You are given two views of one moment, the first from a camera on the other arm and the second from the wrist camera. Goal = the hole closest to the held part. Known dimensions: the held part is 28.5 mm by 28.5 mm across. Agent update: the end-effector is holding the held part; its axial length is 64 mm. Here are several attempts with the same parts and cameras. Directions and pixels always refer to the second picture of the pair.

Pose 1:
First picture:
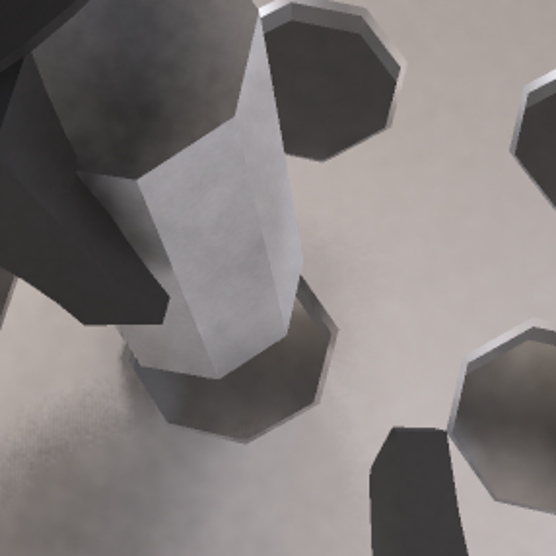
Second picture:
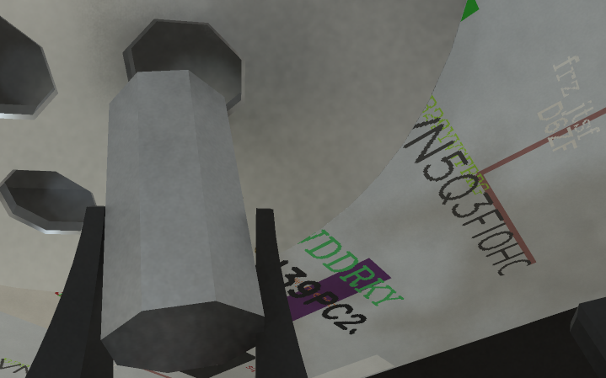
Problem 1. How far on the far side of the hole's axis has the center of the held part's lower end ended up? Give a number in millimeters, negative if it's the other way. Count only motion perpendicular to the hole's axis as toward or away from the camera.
6
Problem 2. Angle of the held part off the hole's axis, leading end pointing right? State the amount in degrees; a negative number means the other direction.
-9
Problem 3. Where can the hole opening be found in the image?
[186, 79]

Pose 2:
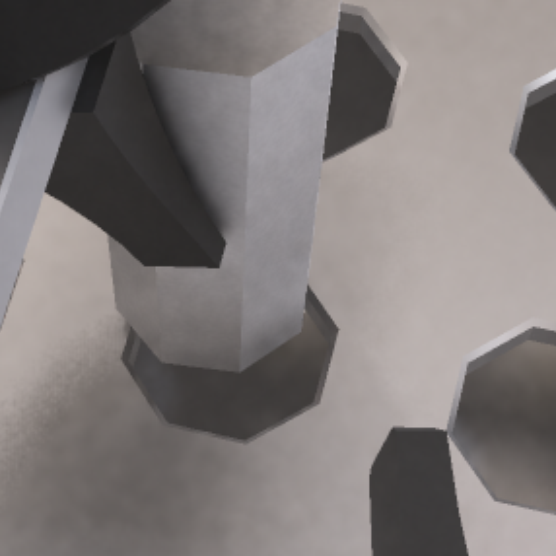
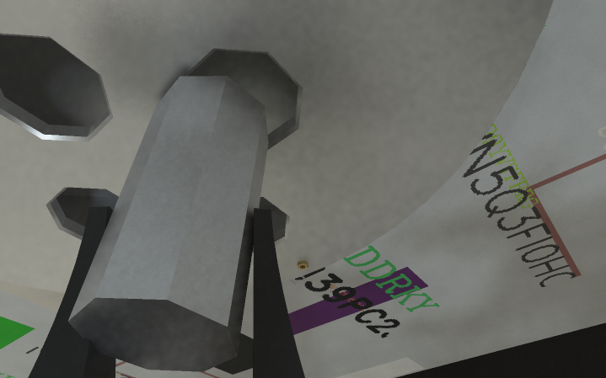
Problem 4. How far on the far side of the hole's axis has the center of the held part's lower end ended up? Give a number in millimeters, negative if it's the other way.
6
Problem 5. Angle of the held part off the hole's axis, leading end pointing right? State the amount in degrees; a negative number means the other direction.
4
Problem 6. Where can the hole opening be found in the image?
[242, 105]
